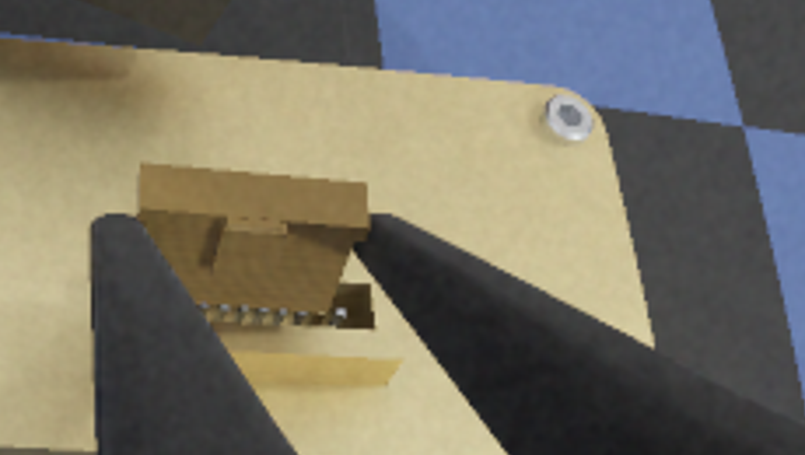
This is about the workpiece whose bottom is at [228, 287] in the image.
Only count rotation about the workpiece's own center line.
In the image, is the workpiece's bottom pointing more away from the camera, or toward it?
Away

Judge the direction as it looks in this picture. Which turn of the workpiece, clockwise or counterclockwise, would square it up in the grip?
Counterclockwise

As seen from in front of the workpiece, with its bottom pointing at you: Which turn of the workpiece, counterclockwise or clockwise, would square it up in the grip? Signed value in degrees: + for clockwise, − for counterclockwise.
6

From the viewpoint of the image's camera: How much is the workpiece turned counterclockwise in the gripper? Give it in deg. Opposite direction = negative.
-6

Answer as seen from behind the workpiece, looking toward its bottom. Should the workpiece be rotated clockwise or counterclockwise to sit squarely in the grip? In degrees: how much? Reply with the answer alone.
Counterclockwise, 6°
